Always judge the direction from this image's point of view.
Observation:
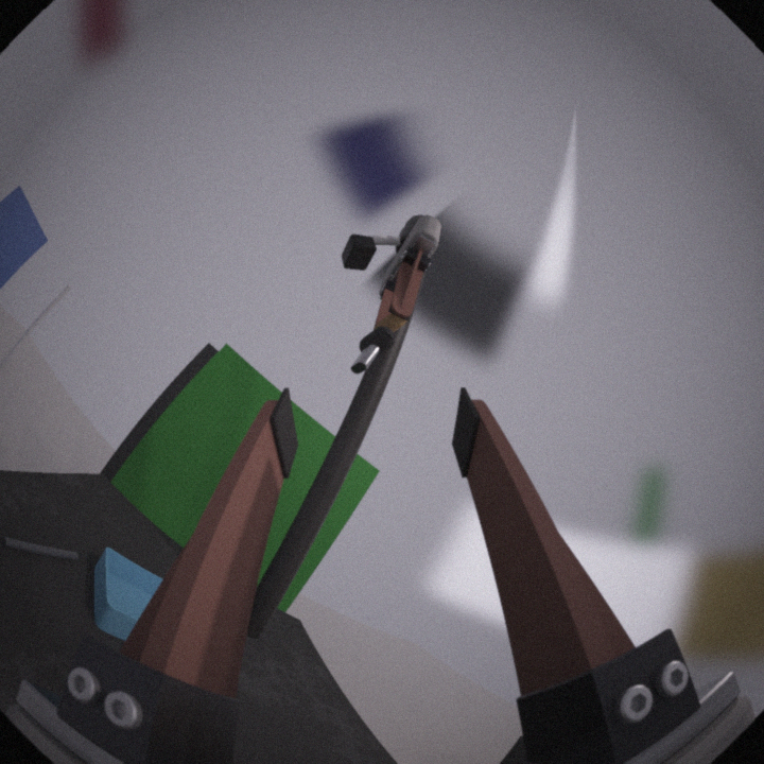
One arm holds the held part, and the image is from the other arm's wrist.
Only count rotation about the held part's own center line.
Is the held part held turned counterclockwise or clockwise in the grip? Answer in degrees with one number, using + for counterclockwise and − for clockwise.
-14.4
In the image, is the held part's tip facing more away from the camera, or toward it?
toward
